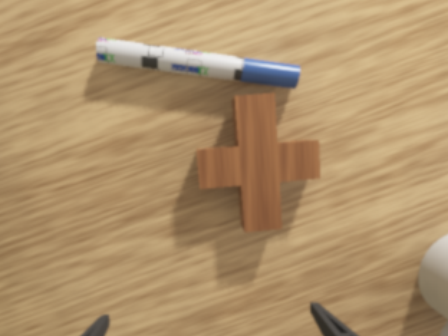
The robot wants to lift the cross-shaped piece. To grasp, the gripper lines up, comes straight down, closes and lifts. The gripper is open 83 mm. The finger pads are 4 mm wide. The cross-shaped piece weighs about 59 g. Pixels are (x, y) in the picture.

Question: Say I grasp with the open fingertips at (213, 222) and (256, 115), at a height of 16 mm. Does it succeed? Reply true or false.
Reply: false
